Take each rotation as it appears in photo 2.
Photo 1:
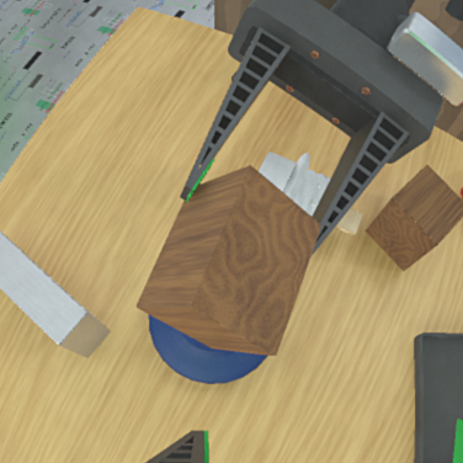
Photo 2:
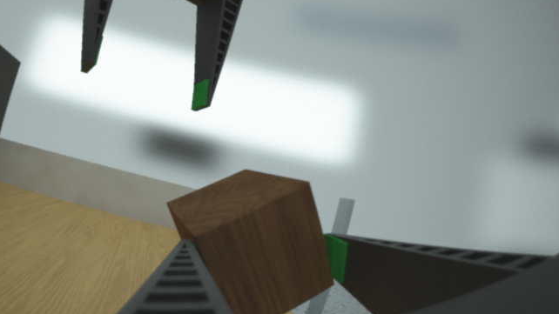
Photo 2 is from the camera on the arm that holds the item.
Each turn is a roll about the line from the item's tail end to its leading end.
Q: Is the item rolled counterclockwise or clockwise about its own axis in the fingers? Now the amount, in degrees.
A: counterclockwise, 21°
